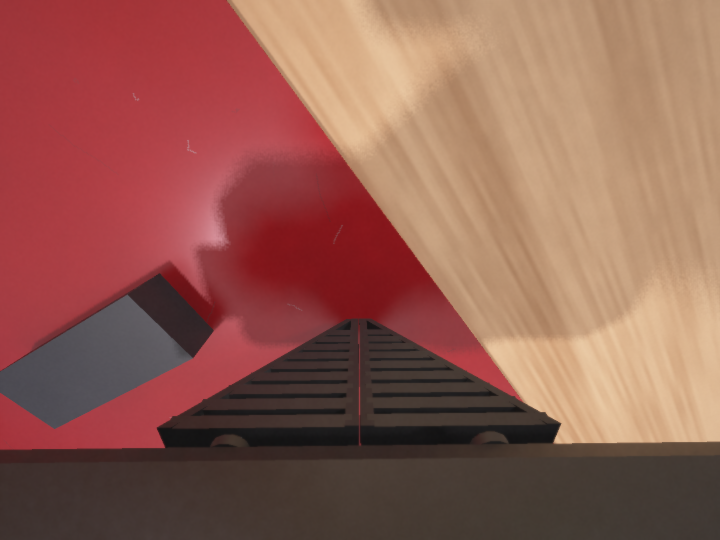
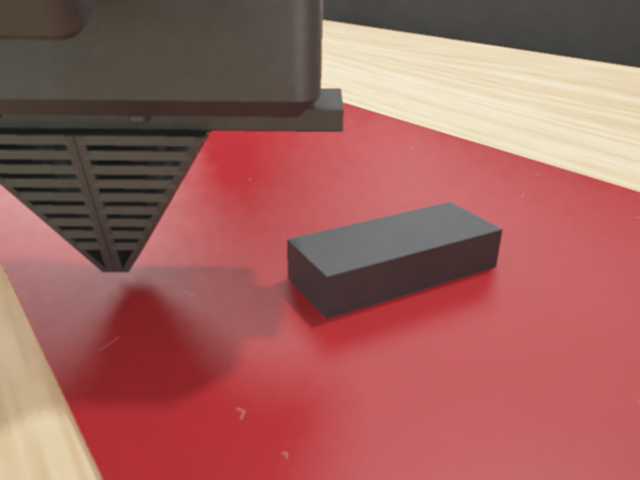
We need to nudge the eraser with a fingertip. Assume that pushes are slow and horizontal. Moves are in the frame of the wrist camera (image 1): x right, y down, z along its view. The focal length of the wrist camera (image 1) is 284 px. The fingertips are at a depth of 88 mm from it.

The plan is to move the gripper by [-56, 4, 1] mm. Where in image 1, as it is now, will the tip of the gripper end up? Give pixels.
[179, 348]

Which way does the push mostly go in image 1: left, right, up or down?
left

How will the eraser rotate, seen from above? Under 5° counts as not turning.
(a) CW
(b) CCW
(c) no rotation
c
